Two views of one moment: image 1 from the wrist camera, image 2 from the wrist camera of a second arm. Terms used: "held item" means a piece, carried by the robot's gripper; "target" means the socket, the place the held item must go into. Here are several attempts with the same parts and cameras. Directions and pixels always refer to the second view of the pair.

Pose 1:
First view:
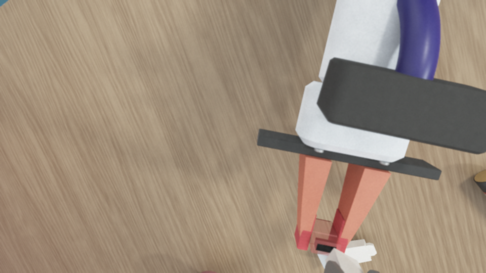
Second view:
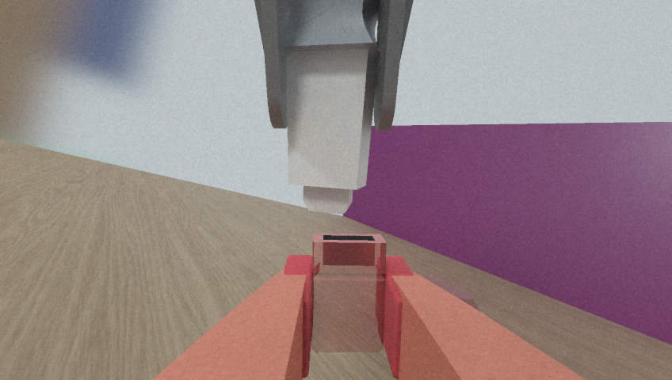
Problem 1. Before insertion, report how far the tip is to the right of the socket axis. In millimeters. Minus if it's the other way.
-5
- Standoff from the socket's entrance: 6 mm

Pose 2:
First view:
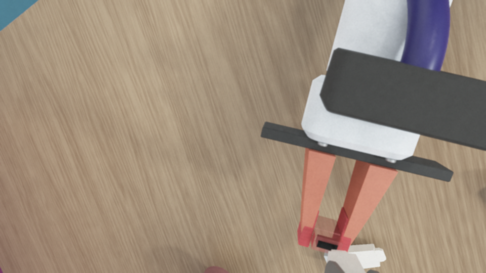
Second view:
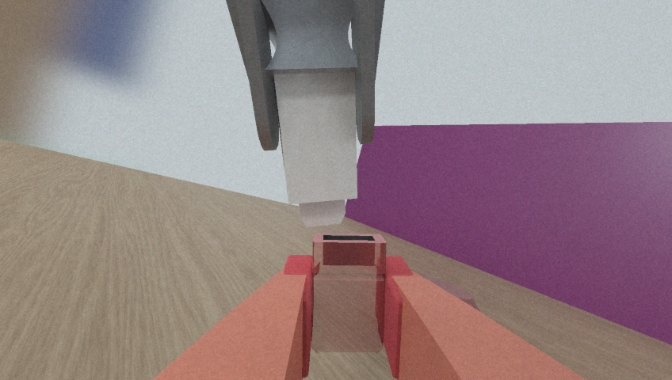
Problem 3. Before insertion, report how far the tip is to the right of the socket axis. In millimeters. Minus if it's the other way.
-6
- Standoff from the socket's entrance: 3 mm

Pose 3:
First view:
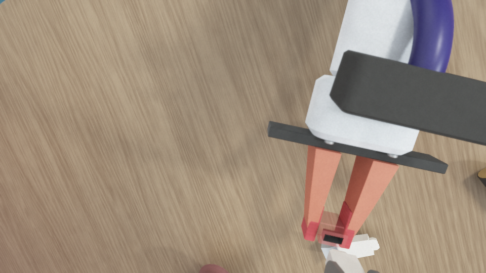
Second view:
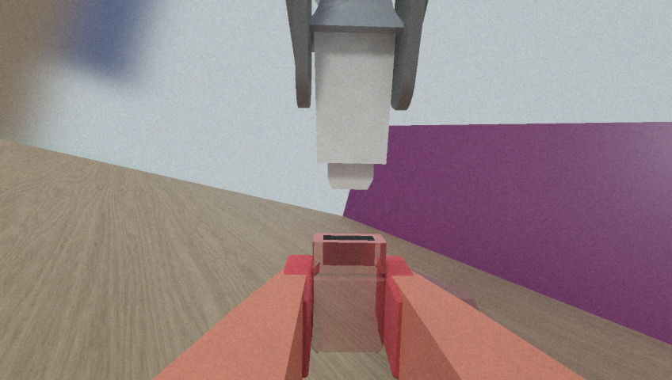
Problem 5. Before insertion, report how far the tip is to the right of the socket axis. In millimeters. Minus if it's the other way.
0
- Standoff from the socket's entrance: 11 mm
